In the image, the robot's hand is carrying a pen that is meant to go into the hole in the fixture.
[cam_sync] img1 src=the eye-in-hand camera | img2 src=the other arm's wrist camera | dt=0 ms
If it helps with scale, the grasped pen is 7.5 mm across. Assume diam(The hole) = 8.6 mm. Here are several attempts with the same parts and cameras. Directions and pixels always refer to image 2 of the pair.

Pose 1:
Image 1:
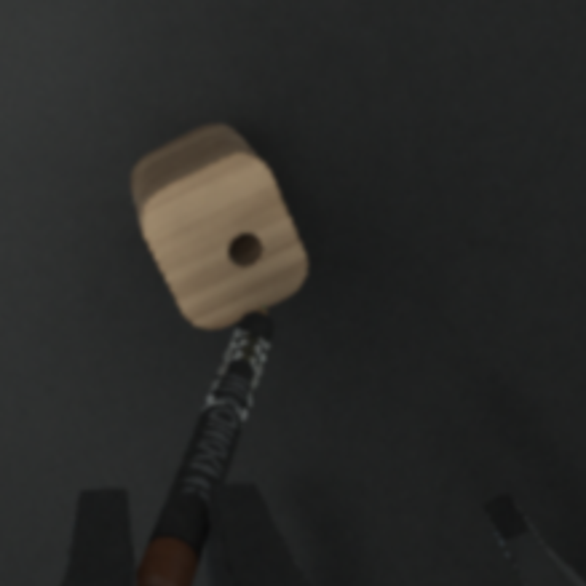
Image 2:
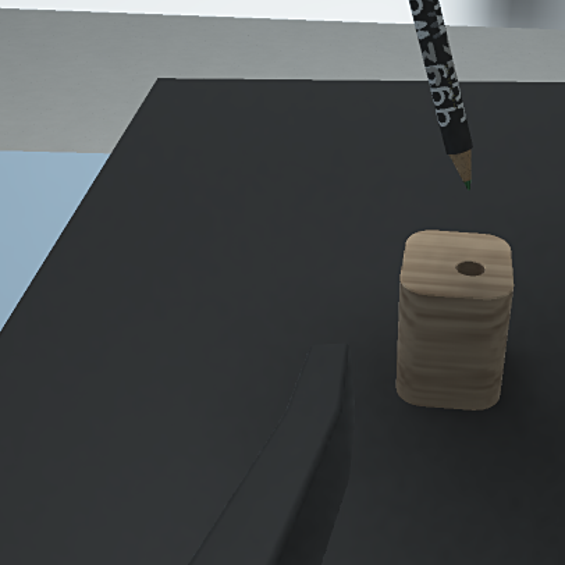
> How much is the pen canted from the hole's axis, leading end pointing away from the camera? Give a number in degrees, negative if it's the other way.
-6
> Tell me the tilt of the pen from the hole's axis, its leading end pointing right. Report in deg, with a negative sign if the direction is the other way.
17
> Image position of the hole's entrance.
[470, 268]
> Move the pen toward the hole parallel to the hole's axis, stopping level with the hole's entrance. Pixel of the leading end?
[462, 273]
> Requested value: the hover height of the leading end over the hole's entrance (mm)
27.1

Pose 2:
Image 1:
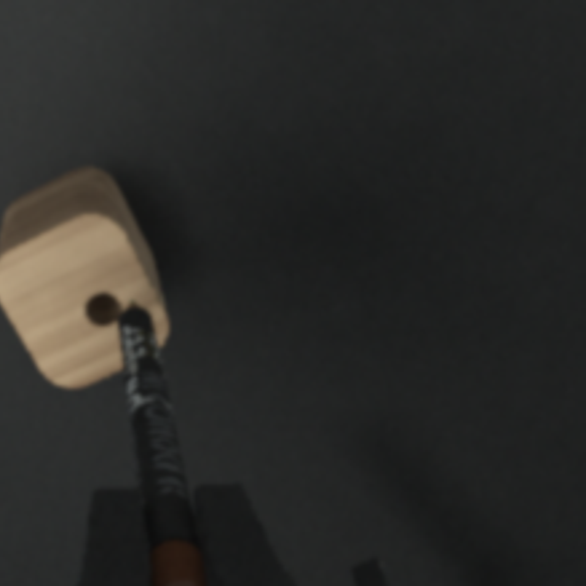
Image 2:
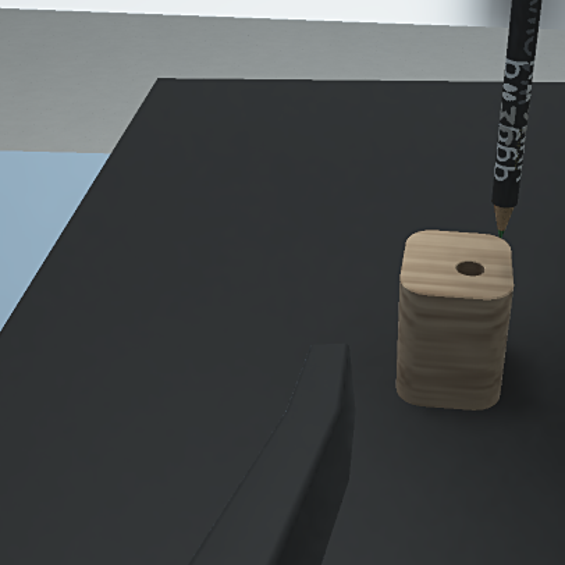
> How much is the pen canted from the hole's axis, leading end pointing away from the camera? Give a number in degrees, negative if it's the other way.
0
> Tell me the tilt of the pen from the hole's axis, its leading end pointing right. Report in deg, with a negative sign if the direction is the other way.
0
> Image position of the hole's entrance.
[470, 268]
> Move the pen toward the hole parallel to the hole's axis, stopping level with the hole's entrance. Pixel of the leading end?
[497, 265]
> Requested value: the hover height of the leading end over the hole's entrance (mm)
9.5
